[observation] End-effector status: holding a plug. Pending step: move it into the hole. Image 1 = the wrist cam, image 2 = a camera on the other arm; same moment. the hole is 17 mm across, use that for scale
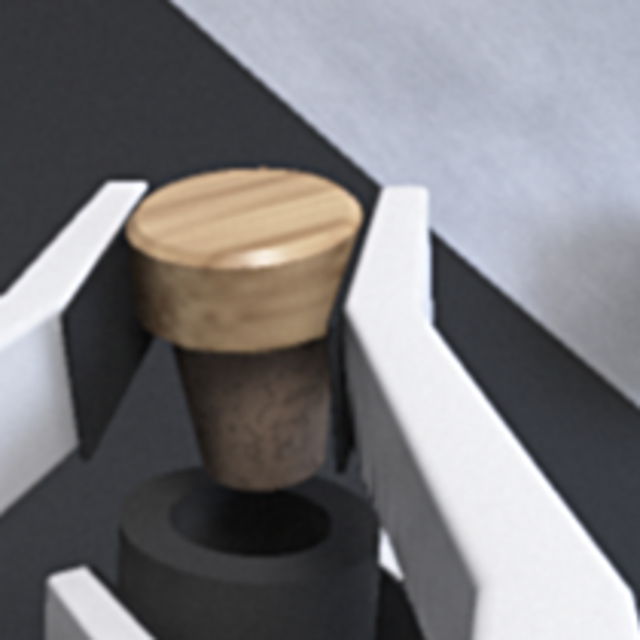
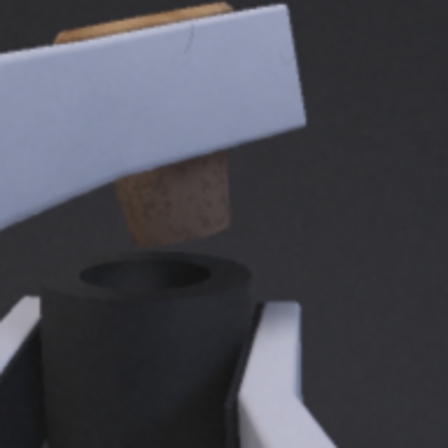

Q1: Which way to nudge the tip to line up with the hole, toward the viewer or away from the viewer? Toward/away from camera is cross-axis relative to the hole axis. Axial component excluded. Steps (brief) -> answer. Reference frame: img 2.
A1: Img 2: tip at (181, 232), hole at (145, 274)
Img 1: tip at (263, 456), hole at (250, 519)
Let g be the gap along the axis, d the offset away from img 2's camera, and s the offset to the right in img 2
s ≈ 4.7 mm
In img 2 it looks 5.3 mm out along the axis: 0.97 g + 0.23 d = 5.3
In img 1 it looks 1.0 mm across the axis (right is positive): -0.75 d + 0.66 s = 1.0
Solving: g = 4.8 mm, d = 2.8 mm
Answer: Toward
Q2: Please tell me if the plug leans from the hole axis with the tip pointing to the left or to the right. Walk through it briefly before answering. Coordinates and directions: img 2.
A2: Tip at (181, 232)
20 mm back along its center line: (152, 79)
If it were straight, that would be at (181, 77)
The difference has a component of 28.8 px to the left
At about 7.88 px/mm, that's 28.8 / 7.88 = 3.7 mm
Its tail end leans asin(3.7 / 20) = 11° that way, so its tip points to the right
Answer: Right
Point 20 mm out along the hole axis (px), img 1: (261, 336)
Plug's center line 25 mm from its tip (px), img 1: (244, 237)
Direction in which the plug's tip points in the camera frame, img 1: [-0.02, 0.93, 0.35]
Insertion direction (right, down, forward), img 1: [-0.13, 0.97, 0.21]
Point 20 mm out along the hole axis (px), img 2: (144, 116)
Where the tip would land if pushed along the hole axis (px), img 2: (181, 268)
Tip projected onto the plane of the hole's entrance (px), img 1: (261, 497)
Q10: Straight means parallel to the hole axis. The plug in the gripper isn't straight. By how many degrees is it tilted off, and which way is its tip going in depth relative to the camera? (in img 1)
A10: 7°, tip away from the camera
